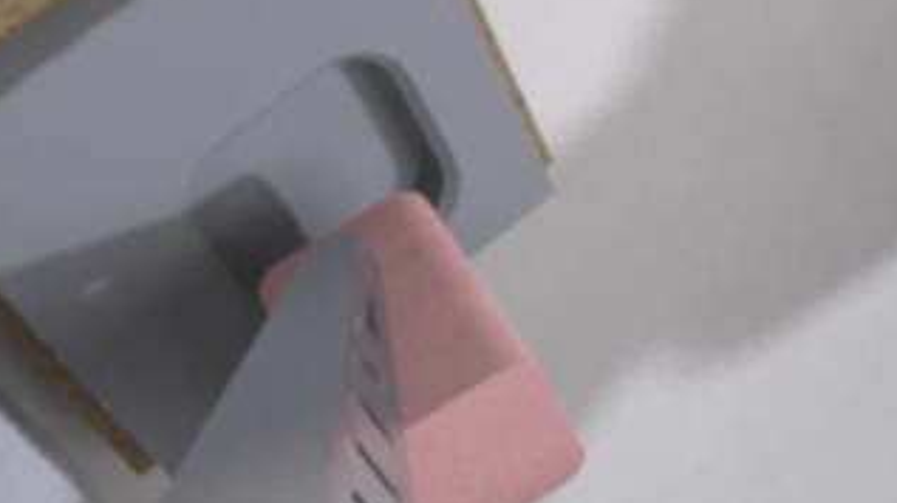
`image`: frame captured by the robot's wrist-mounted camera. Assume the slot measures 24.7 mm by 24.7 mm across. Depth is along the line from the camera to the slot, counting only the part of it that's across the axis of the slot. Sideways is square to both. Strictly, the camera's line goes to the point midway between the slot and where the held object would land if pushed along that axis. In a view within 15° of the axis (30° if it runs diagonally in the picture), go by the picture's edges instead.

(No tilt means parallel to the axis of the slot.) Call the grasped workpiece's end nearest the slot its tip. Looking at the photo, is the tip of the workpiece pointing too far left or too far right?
It's pointing too far right.
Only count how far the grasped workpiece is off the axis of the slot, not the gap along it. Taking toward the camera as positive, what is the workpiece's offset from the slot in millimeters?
-6 mm
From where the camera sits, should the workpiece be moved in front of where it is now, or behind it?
in front
